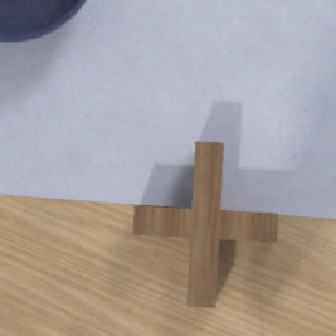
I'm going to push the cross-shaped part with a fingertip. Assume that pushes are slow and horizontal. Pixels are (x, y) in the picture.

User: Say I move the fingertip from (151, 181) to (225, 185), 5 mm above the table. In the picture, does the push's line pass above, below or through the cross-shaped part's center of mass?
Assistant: Above it

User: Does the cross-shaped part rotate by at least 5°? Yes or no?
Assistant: Yes
